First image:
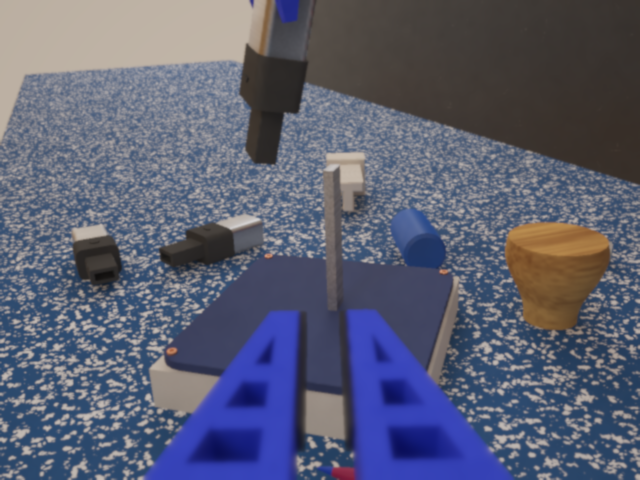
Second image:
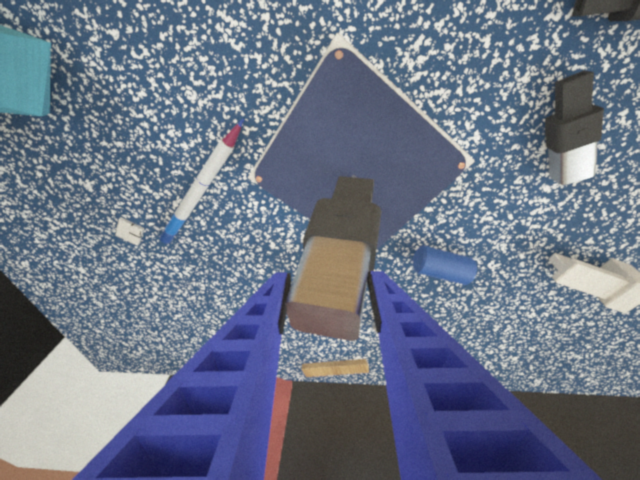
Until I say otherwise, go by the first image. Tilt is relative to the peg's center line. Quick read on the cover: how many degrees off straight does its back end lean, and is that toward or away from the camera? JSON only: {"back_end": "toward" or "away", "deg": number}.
{"back_end": "toward", "deg": 5}
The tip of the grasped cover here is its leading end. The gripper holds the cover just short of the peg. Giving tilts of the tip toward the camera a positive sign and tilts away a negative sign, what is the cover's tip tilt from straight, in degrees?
-5°
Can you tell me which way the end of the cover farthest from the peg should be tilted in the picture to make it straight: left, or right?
Left
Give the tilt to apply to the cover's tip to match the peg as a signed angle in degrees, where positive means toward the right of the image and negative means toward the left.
+13°
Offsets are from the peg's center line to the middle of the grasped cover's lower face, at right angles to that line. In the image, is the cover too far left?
Yes
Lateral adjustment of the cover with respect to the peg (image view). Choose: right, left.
Right
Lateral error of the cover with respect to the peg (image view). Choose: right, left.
Left
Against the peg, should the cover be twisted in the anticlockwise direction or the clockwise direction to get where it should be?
clockwise
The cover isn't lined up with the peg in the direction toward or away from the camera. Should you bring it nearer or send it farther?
Farther
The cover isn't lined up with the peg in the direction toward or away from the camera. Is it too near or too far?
Too near
